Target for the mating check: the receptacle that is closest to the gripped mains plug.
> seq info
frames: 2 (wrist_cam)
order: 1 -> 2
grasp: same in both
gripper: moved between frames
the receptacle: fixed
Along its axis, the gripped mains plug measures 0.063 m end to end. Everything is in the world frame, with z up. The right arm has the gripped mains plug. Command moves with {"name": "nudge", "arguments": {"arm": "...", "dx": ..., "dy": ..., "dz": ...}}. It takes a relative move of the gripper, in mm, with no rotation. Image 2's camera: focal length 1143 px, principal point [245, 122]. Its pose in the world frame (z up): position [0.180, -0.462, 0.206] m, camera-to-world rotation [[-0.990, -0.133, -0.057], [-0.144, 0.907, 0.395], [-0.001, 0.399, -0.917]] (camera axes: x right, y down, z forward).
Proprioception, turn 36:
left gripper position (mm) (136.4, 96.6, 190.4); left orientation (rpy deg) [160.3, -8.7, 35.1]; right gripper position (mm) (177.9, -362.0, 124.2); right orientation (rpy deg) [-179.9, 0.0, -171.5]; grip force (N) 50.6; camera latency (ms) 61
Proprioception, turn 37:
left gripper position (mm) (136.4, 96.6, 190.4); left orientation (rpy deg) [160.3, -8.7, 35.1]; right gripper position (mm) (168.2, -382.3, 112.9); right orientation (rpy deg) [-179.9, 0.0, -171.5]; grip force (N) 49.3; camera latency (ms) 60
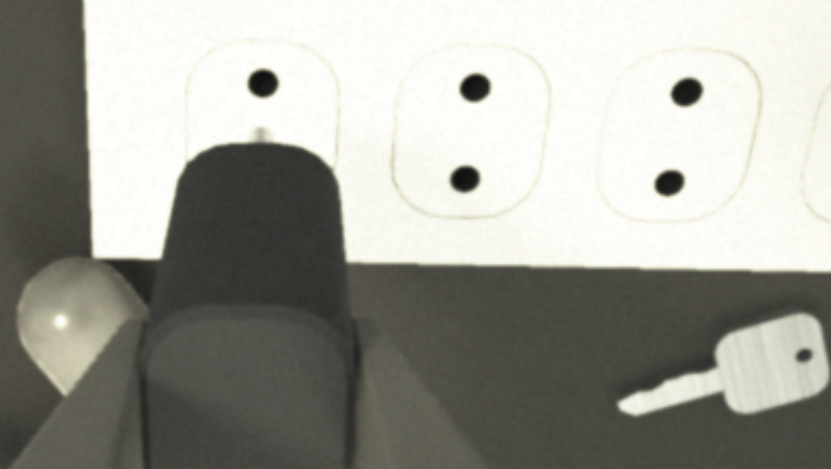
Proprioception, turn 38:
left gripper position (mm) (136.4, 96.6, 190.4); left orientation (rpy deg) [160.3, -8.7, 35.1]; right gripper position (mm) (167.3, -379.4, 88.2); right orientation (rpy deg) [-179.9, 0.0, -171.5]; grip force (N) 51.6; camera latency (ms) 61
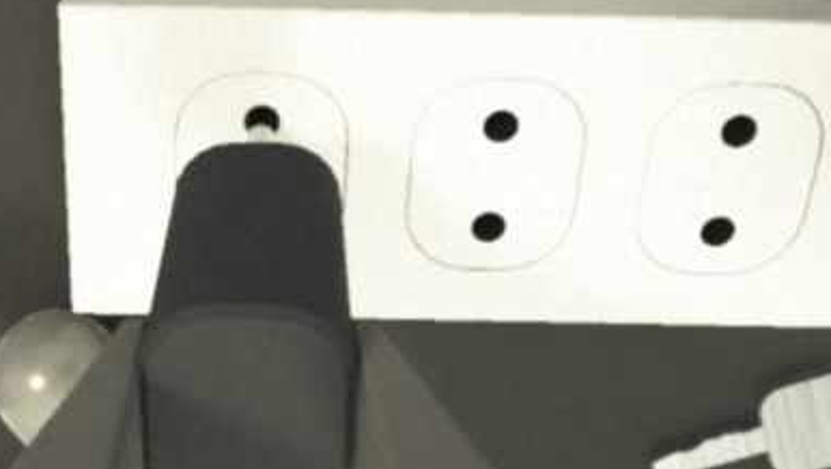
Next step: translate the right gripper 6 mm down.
{"name": "nudge", "arguments": {"arm": "right", "dx": 0.0, "dy": 0.0, "dz": -6.0}}

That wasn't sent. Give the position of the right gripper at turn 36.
(177.9, -362.0, 124.2)

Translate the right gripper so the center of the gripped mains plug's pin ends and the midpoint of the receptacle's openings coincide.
{"name": "nudge", "arguments": {"arm": "right", "dx": 0.0, "dy": 0.0, "dz": -6.1}}
